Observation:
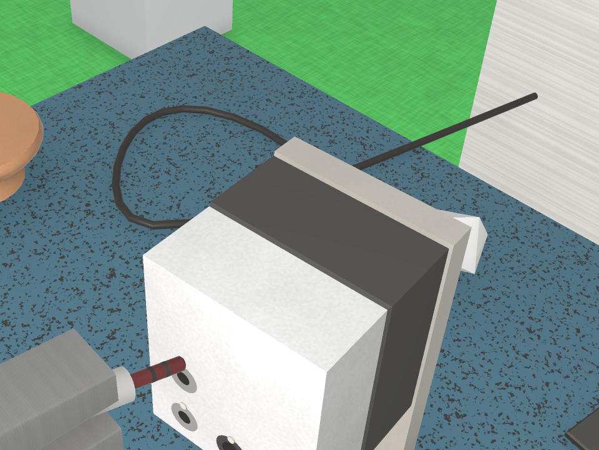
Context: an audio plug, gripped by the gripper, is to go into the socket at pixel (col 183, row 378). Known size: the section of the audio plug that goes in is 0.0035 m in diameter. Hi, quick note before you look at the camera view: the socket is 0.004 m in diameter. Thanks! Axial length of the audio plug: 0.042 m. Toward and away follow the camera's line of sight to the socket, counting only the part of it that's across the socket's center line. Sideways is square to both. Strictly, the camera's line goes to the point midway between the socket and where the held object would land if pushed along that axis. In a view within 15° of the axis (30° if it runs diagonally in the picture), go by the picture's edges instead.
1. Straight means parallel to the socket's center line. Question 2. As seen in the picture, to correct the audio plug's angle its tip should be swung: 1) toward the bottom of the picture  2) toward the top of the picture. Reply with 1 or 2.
2
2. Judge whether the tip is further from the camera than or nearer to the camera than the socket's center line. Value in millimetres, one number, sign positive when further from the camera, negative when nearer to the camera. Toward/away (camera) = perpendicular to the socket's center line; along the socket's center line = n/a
-10.7
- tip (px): [183, 362]
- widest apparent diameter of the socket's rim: 17 px
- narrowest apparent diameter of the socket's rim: 8 px
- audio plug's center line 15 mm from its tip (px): [122, 385]
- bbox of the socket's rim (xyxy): [176, 371, 189, 385]
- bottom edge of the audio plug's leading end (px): [185, 367]
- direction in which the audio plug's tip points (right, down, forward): [0.80, -0.24, 0.55]
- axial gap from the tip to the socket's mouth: 2.9 mm
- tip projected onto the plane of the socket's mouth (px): [191, 355]
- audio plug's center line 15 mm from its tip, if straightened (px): [135, 404]
